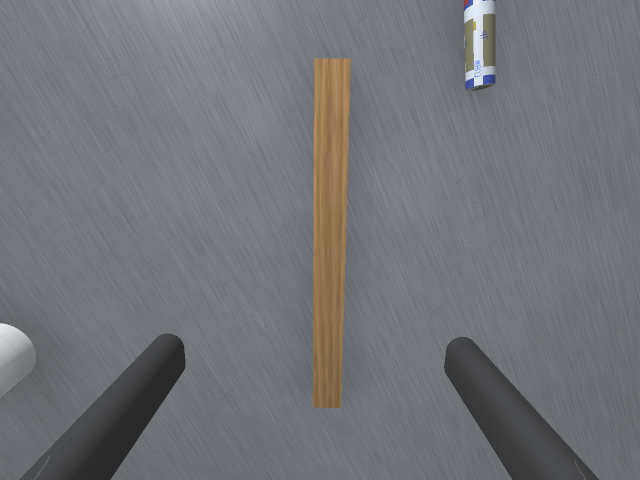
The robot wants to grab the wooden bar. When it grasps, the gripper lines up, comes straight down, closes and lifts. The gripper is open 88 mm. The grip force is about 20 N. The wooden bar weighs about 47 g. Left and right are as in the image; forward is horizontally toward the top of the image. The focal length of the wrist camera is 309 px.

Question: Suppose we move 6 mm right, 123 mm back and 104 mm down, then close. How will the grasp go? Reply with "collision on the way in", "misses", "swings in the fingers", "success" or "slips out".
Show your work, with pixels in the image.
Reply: Open fingertips: [266, 420] and [382, 421]
Their height above the table: 11 mm
Way in: clear.
Between the pads: nothing. They close 8 mm to the side of it.
Answer: misses
